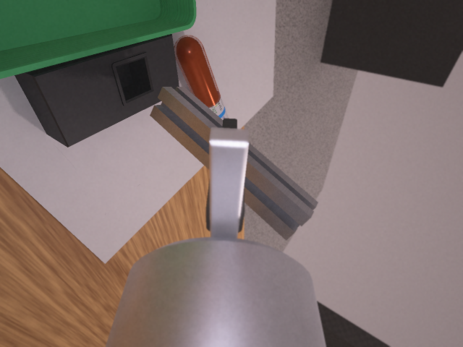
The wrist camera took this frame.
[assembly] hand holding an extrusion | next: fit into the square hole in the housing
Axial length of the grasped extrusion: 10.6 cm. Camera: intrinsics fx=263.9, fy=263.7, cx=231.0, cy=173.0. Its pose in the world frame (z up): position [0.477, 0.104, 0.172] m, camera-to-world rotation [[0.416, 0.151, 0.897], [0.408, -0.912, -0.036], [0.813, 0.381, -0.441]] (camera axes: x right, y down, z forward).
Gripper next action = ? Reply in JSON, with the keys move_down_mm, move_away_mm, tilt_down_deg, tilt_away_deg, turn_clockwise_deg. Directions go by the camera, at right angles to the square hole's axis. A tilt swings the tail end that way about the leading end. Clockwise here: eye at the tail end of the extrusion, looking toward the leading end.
{"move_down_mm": -5.7, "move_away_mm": -4.1, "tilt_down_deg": -20, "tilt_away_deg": -12, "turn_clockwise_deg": -22}

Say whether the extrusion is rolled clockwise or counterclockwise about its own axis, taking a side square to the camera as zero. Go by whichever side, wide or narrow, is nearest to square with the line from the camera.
Counterclockwise

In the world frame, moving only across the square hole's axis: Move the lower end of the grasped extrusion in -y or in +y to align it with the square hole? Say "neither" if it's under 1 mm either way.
+y

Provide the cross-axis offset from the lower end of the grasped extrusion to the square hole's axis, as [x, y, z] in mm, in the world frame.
[-5.0, 4.9, 0.0]

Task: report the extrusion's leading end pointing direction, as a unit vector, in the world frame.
[-0.25, 0.30, -0.92]

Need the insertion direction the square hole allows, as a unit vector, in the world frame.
[0.00, 0.00, -1.00]

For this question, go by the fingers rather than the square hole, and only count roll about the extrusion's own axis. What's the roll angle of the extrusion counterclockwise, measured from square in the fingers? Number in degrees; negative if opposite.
-22

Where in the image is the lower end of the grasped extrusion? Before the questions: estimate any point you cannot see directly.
[167, 100]

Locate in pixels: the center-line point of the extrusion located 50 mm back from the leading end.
[226, 153]

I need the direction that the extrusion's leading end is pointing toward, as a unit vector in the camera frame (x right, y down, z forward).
[-0.73, -0.66, 0.17]

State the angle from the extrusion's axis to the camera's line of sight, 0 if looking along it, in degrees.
60°

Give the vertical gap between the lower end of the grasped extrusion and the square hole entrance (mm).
26.1 mm

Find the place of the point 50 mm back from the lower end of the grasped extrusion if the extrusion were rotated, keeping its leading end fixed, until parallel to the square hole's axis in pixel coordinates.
[234, 125]

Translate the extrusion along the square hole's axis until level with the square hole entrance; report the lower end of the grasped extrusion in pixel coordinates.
[139, 90]
